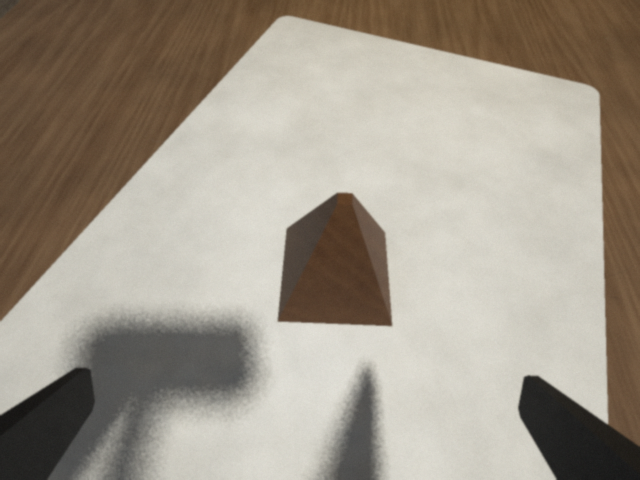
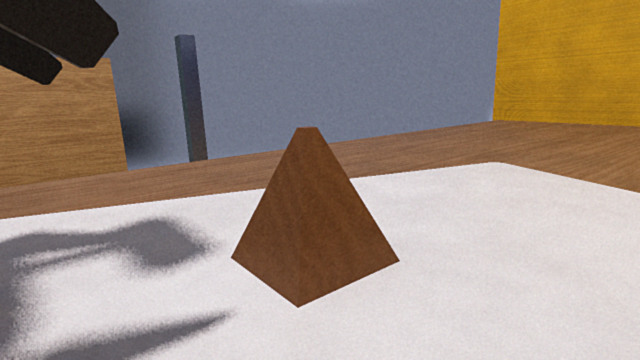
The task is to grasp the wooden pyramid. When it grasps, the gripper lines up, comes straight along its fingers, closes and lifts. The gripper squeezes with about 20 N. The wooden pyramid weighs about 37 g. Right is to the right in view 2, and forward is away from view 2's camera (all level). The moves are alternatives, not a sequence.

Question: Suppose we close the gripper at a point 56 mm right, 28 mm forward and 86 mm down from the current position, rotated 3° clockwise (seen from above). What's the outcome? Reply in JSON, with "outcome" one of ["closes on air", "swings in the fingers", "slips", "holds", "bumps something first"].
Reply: {"outcome": "bumps something first"}

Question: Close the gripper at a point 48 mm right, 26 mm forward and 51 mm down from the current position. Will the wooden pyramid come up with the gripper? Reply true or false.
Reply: false

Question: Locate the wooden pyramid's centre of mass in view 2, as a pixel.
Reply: (311, 224)

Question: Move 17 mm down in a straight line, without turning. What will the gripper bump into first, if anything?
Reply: Nothing
